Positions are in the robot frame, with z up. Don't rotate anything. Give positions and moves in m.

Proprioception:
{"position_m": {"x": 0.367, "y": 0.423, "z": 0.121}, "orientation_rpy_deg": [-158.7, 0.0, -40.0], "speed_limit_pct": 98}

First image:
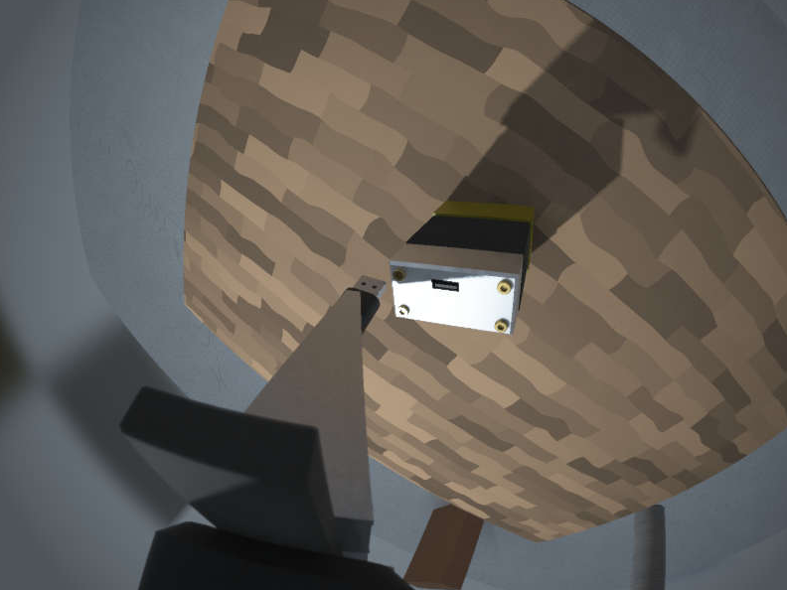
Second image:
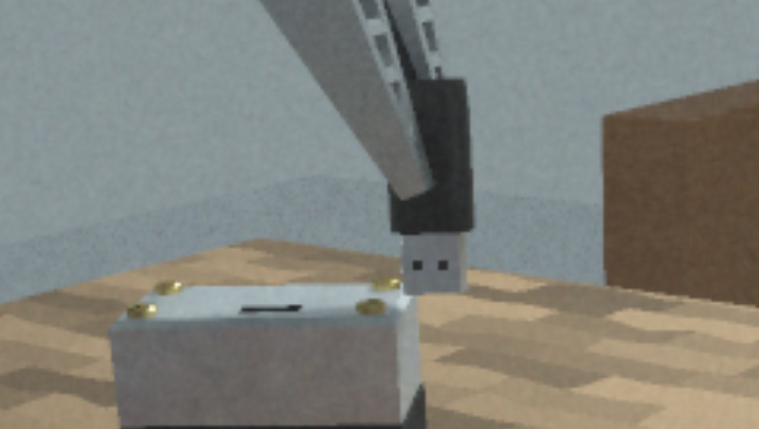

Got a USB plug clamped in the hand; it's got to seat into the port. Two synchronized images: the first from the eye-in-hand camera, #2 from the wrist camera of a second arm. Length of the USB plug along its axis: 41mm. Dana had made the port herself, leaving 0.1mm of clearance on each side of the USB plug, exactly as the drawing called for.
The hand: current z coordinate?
0.121

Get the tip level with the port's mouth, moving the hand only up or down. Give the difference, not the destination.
{"x": 0.000, "y": 0.000, "z": -0.002}
